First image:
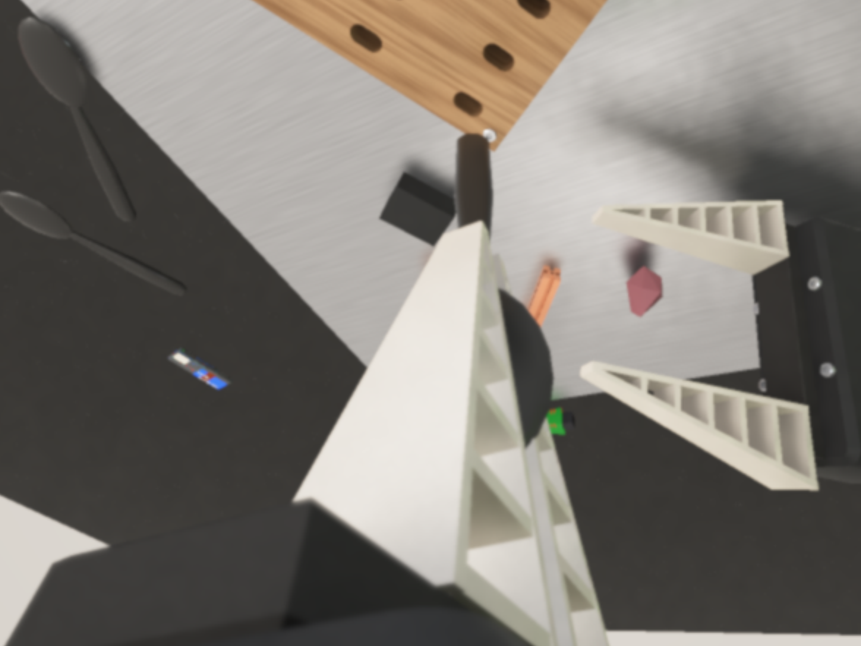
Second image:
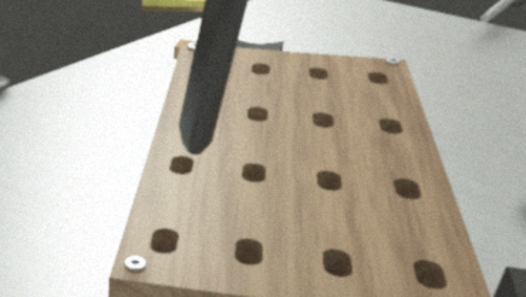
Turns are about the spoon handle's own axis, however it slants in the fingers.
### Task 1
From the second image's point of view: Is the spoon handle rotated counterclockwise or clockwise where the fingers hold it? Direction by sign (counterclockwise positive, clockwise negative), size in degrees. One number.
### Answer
-25.0

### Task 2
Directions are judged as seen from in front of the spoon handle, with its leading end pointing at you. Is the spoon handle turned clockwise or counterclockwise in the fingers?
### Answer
counterclockwise
